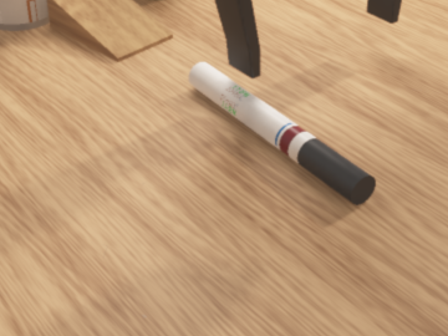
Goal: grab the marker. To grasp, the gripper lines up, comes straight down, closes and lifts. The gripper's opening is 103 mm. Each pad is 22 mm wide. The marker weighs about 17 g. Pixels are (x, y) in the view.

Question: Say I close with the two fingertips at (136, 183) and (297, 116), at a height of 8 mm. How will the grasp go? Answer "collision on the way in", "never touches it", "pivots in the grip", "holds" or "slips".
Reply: holds
